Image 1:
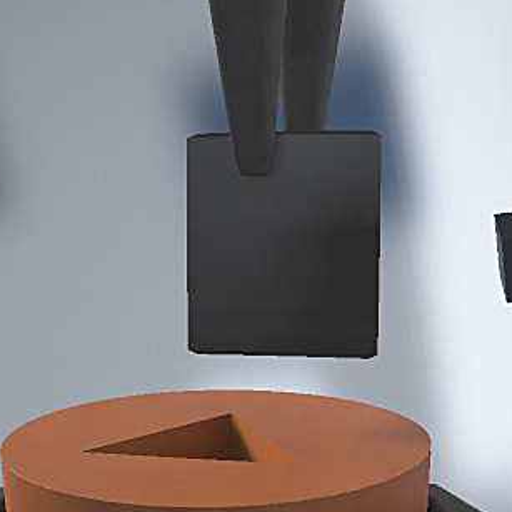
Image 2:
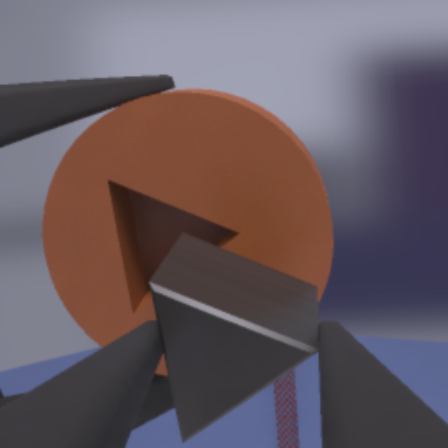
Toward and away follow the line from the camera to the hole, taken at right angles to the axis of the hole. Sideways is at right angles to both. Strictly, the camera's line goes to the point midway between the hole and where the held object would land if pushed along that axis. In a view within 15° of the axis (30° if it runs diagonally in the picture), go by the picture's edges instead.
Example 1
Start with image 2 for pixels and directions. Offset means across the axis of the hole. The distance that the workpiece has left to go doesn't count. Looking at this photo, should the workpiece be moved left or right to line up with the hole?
It should be moved left.
